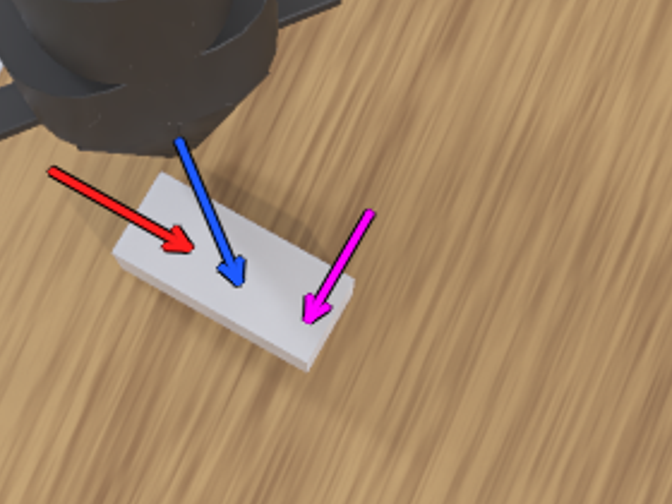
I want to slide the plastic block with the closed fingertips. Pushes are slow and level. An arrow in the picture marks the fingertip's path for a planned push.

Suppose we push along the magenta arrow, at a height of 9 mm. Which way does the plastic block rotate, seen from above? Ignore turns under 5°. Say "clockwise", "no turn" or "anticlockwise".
clockwise
